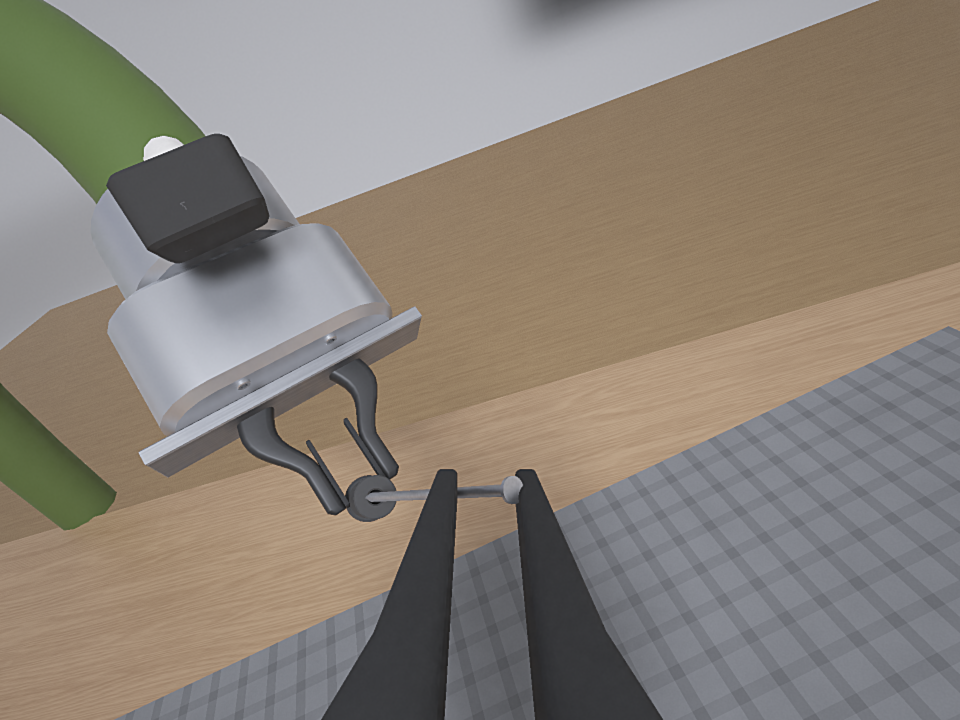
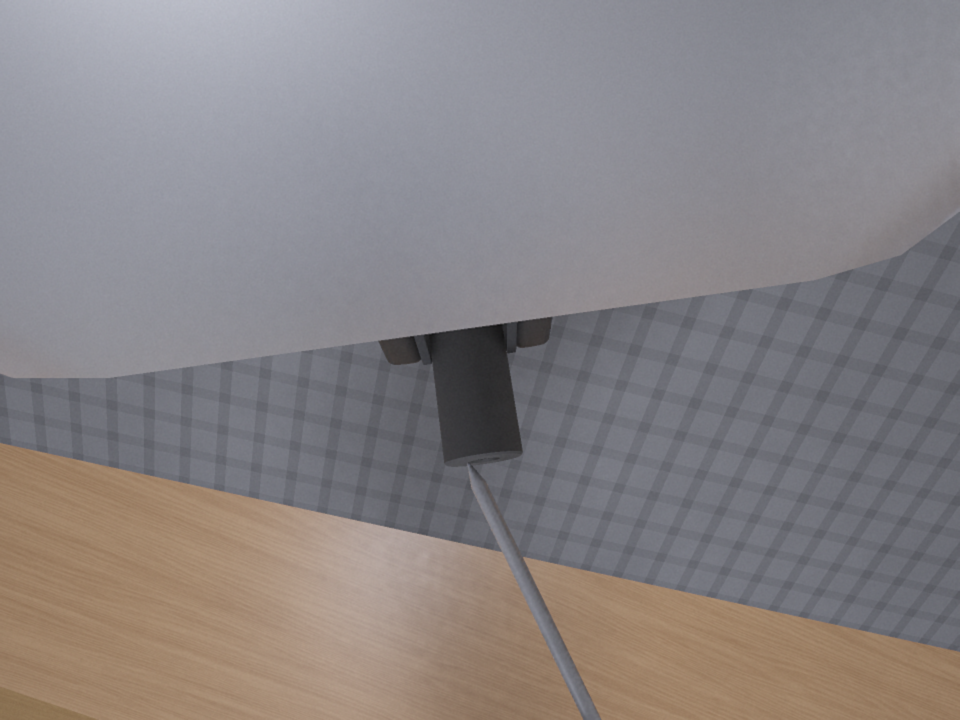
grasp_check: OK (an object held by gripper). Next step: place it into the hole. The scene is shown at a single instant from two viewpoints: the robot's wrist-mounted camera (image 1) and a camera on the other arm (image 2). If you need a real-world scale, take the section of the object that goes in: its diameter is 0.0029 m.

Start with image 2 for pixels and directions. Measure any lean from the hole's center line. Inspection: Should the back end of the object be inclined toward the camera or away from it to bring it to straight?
The back end should be inclined 12° toward the camera.
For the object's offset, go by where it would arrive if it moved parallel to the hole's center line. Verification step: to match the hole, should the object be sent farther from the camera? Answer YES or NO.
YES
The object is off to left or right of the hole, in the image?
Left
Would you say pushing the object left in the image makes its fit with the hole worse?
Yes
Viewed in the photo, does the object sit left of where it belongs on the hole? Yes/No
Yes
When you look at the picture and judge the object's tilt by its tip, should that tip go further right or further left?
The tip should go further right.
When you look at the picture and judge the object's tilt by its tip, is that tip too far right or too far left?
The tip is too far left.
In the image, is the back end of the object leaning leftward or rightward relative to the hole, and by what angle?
Rightward, 18°
